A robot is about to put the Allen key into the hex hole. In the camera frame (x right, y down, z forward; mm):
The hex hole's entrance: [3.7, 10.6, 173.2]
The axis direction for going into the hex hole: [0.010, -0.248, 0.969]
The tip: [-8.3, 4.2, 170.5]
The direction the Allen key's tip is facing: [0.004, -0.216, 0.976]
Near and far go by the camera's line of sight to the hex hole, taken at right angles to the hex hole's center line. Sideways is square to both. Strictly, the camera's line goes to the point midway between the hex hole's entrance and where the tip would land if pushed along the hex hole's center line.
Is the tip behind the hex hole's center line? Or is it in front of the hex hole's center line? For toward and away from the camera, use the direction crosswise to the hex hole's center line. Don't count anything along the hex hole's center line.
in front
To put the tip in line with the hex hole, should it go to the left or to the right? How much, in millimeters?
12.5 mm right
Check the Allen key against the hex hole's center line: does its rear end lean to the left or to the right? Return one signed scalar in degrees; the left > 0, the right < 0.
0
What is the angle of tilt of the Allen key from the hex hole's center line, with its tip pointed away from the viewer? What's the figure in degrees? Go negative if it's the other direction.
+2
